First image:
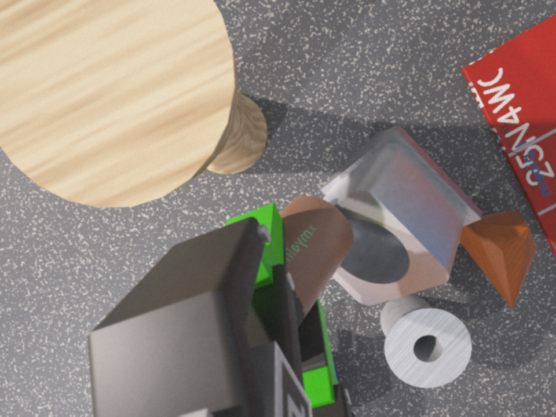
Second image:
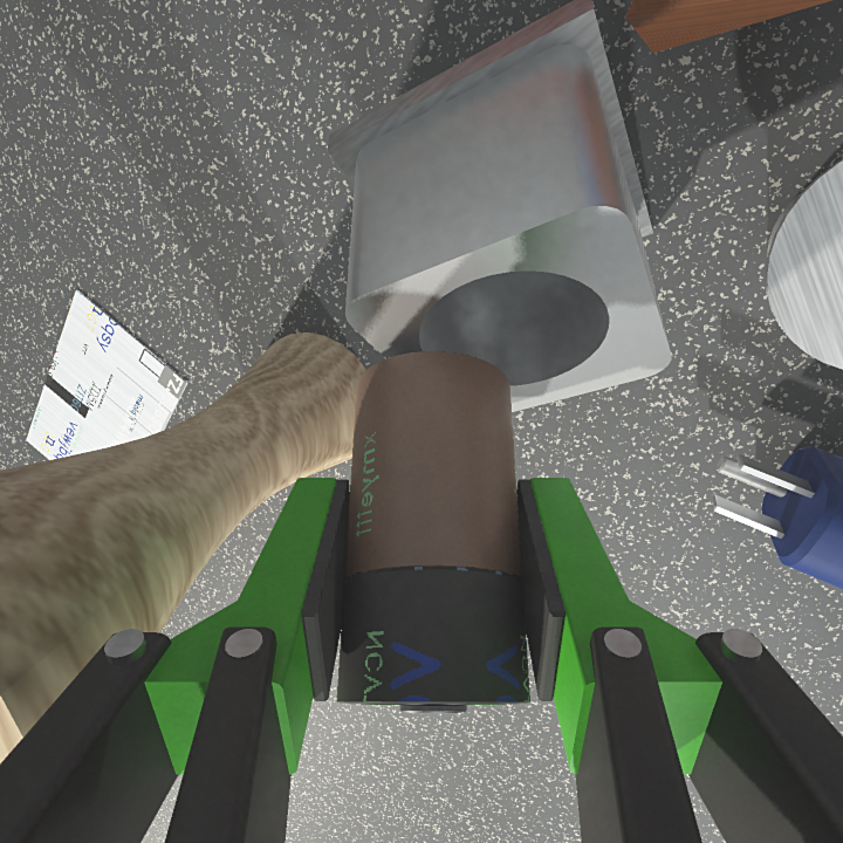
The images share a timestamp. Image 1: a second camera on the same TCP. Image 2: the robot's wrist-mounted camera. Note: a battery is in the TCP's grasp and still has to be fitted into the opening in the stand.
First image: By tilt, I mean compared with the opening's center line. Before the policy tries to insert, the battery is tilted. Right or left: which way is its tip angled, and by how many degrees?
Right, 2.7 degrees
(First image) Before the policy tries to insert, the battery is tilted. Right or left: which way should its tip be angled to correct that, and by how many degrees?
Left, 2.7 degrees
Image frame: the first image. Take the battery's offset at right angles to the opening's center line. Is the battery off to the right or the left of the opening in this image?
The left
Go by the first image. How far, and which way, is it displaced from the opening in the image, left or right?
22.8 mm left
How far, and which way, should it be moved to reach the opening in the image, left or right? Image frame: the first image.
22.8 mm right
